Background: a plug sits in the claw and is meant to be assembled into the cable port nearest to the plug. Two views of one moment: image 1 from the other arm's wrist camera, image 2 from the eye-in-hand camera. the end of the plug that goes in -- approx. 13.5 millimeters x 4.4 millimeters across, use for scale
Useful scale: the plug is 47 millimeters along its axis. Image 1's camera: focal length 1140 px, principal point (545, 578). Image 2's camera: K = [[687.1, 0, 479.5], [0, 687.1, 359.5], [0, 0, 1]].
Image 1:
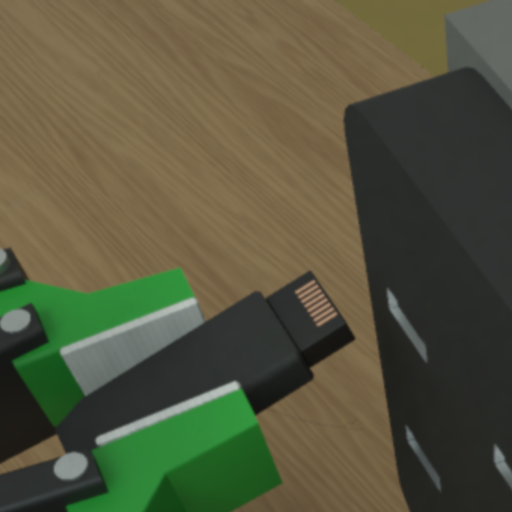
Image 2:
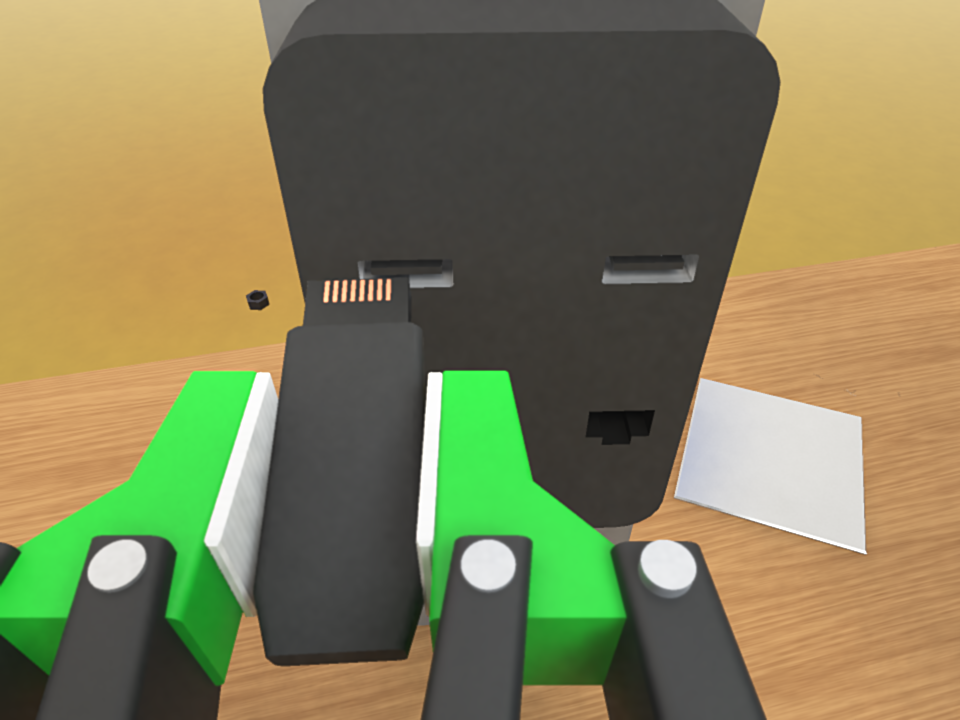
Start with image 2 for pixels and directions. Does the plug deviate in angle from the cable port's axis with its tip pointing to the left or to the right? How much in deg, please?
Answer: left, 4°

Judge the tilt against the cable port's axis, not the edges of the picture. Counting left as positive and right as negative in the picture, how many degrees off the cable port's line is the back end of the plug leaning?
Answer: -4°

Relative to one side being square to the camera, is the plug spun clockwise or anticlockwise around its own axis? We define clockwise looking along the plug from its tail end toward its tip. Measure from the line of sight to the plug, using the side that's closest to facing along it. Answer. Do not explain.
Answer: anticlockwise

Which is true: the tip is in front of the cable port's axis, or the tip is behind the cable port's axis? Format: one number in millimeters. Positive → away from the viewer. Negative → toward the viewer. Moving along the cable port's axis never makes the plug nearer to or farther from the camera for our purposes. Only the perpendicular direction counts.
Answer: -3

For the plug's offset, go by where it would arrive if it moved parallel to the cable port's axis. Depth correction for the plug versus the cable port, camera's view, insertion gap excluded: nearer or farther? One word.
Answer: farther

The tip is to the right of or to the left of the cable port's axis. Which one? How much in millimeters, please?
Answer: left, 6 mm

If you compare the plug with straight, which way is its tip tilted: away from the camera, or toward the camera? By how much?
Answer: Toward the camera, 14 degrees

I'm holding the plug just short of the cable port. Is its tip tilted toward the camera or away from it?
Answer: Toward the camera.

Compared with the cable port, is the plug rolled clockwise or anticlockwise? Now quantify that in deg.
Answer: 0°
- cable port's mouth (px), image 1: (406, 325)
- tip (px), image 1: (333, 304)
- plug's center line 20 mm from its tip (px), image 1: (225, 371)
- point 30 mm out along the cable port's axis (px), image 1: (231, 392)
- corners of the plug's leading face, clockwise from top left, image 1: (310, 269), (346, 322), (356, 339), (320, 286)
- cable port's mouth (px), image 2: (406, 273)
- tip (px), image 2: (360, 288)
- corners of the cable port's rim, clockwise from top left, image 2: (357, 260), (452, 259), (453, 286), (361, 288)
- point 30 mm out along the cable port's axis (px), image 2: (393, 418)
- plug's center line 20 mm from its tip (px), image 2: (352, 416)
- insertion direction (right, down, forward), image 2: [-0.03, -0.67, 0.75]
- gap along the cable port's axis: 10 mm
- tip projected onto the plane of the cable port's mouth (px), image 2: (367, 248)
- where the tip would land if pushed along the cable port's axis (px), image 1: (389, 283)

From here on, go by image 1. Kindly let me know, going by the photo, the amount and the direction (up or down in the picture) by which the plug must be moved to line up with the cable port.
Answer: Down, 7 mm

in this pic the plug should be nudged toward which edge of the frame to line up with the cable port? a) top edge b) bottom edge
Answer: b

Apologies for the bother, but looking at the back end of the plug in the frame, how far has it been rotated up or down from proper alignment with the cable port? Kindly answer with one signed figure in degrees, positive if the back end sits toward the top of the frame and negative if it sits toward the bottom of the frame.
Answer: -11°

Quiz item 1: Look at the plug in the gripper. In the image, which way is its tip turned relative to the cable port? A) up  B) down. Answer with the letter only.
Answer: A

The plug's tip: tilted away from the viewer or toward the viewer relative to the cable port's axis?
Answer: toward
